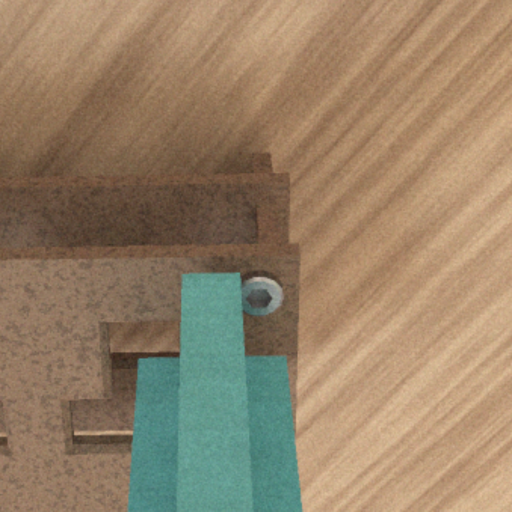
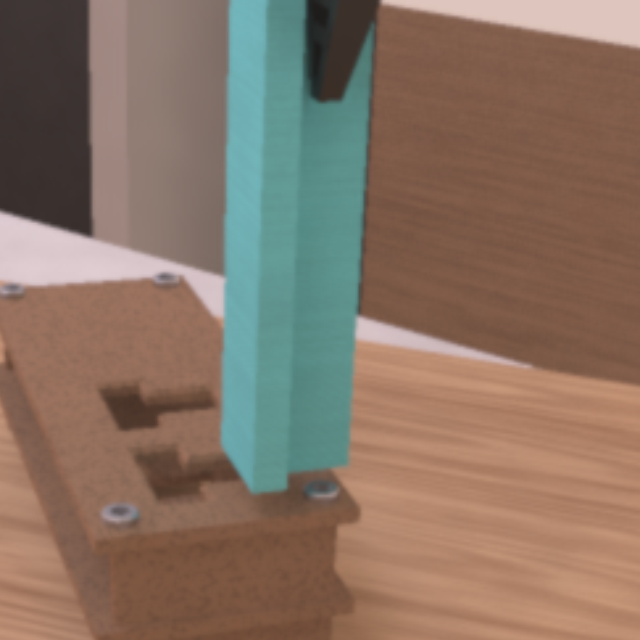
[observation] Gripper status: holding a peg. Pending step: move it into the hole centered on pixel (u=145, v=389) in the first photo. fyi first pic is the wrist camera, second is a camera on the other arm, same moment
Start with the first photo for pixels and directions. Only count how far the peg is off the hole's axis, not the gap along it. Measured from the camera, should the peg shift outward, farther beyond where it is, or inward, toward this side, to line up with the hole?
Outward

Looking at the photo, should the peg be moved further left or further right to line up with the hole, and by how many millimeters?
Further left, 9 mm

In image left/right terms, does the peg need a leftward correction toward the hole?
Yes
